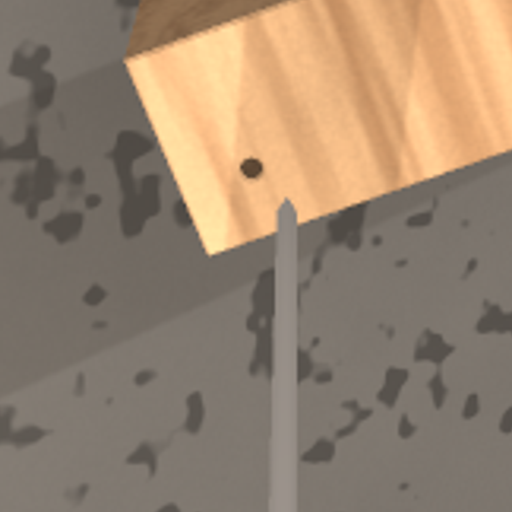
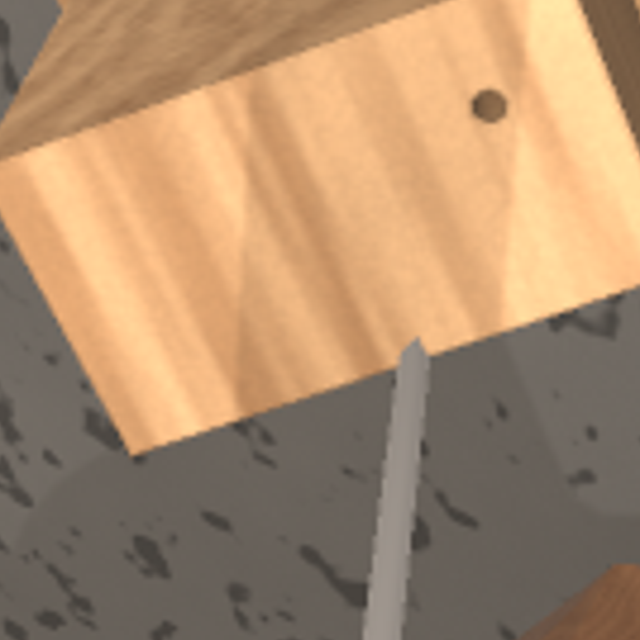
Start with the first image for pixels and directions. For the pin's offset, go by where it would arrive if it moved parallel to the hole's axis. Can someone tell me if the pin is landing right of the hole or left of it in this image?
It's landing right of it.

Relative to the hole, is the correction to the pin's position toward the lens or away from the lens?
Away from the lens

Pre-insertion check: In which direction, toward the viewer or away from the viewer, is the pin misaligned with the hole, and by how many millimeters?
Toward the viewer, 8 mm
